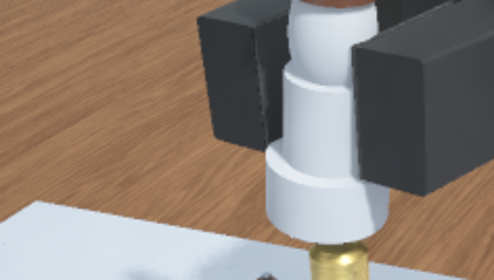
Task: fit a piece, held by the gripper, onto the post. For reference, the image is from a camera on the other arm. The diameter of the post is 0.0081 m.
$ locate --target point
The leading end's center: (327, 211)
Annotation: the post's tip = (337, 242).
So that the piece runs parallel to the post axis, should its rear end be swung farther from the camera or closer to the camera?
Farther
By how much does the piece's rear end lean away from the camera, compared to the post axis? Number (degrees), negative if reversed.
-5
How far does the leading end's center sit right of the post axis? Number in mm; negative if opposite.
-1.0
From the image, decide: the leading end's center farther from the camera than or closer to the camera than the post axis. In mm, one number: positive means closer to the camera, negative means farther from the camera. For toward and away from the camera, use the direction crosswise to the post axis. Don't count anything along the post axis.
-0.9
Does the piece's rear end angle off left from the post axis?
No
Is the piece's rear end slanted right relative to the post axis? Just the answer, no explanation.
Yes
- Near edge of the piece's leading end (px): (329, 245)
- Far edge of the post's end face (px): (336, 232)
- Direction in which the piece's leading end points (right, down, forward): [-0.07, 0.78, 0.62]
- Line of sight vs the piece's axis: 58°
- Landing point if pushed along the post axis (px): (329, 240)
